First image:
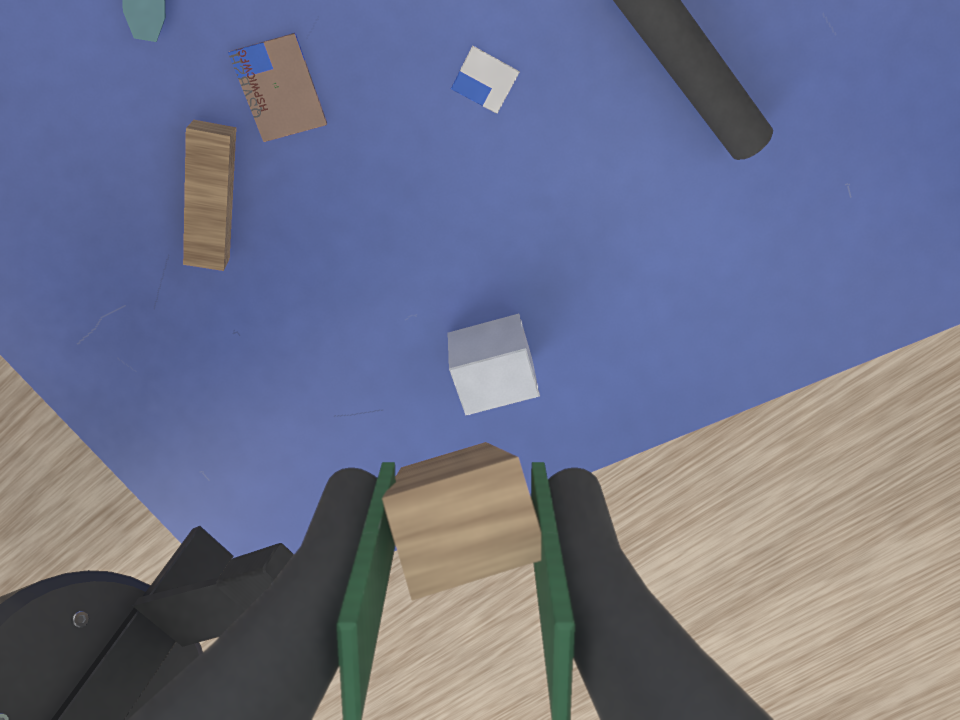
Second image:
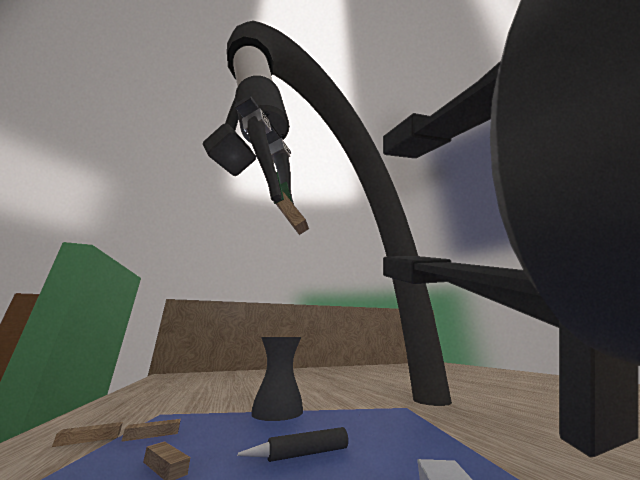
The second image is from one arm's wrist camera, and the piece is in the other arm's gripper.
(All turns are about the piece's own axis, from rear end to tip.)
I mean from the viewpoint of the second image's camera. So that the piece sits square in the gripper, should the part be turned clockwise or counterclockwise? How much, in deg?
counterclockwise, 16°
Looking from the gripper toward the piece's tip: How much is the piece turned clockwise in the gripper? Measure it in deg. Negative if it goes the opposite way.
-16
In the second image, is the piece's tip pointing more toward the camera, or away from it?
toward
